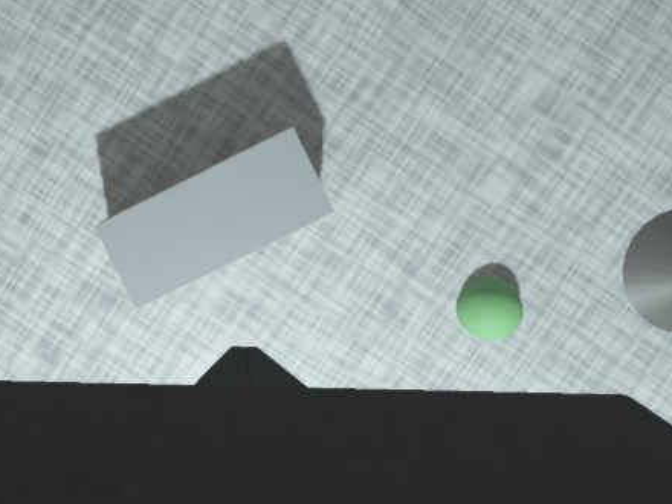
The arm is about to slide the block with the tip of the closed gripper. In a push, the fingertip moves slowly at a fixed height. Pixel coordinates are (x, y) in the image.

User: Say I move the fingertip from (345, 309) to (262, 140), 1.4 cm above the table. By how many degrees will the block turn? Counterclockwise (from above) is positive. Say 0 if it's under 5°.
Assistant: 44
